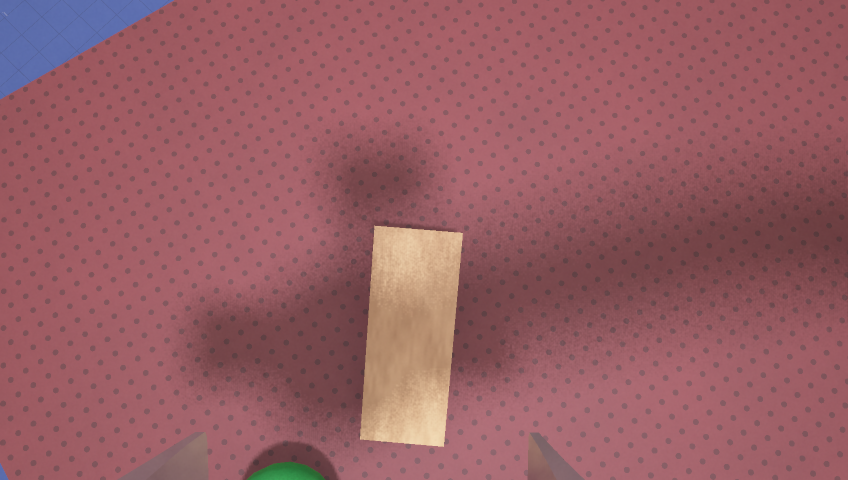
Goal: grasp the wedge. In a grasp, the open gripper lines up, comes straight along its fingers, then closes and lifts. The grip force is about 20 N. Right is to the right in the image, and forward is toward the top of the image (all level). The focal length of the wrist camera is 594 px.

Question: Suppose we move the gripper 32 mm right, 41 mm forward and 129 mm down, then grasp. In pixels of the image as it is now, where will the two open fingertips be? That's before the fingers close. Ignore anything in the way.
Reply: (379, 311) and (547, 311)

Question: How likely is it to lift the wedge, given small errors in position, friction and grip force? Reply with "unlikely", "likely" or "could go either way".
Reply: unlikely

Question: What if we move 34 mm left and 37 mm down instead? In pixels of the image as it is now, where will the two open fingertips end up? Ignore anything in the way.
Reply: (141, 433) and (397, 433)

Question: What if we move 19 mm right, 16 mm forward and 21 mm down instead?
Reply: (303, 382) and (580, 383)

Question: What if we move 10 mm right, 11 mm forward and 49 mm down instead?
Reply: (292, 393) and (531, 393)

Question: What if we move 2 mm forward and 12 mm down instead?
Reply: (224, 438) and (520, 439)

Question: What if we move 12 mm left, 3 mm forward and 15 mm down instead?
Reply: (184, 434) and (473, 434)

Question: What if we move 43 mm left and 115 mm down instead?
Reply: (203, 403) and (384, 404)
